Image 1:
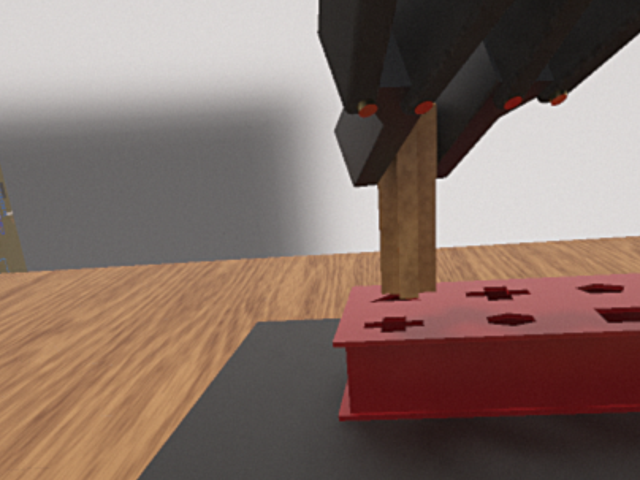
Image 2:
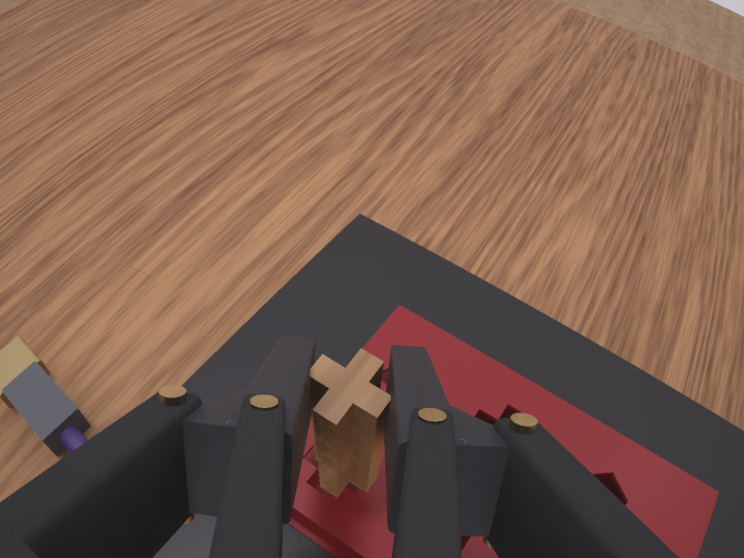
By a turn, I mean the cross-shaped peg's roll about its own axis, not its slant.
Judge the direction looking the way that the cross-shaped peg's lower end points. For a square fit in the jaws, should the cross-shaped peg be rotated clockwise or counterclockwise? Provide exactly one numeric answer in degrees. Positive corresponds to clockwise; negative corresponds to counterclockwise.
-30
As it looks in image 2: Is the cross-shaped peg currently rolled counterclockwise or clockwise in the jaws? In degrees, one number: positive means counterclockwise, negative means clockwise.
-30
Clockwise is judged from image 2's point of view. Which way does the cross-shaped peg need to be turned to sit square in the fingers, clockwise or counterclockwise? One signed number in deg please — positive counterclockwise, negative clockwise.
30
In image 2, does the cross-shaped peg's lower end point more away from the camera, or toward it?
Away
